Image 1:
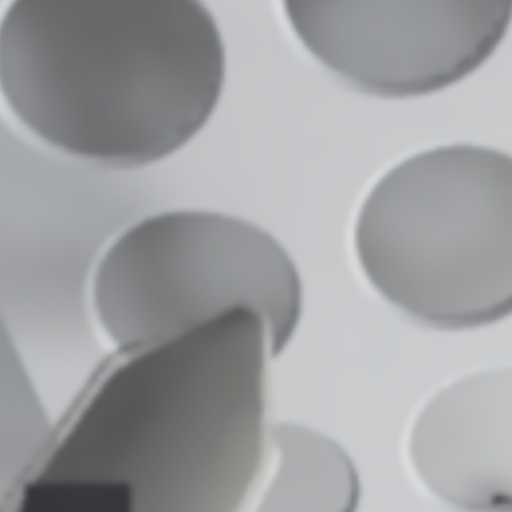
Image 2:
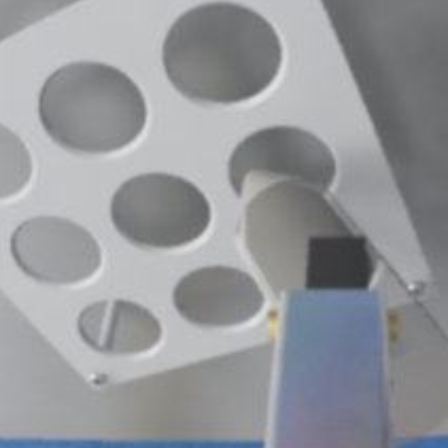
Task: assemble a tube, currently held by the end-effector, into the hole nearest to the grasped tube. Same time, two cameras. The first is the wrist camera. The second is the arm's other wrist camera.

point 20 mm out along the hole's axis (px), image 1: [193, 387]
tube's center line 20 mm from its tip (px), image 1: [191, 410]
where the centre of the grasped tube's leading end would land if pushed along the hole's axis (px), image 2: [256, 172]
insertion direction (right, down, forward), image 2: [-0.04, -0.73, 0.68]
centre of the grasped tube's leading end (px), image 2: [255, 180]
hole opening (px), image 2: [284, 172]
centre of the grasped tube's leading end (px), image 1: [247, 320]
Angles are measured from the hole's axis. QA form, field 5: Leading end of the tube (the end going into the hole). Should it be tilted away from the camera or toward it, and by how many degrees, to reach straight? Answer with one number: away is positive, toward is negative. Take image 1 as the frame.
3°
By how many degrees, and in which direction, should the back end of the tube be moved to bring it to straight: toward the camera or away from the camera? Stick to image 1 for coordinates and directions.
3°, toward the camera
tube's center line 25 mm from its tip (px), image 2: [290, 230]
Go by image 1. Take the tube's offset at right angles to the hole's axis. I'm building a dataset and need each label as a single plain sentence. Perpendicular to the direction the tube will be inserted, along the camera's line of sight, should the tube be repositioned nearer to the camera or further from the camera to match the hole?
It should be repositioned nearer to the camera.
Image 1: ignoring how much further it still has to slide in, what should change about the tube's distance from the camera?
make it closer
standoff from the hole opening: 3.5 mm
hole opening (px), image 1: [193, 301]
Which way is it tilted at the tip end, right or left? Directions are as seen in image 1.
right
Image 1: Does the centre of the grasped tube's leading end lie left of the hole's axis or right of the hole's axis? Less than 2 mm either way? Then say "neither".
right
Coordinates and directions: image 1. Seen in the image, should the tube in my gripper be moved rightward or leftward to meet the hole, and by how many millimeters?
Leftward, 7.3 mm
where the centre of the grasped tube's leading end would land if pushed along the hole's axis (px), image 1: [246, 306]
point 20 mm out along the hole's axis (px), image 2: [282, 220]
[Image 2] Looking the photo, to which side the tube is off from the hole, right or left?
Left
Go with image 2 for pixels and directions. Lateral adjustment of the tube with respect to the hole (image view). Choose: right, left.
Right
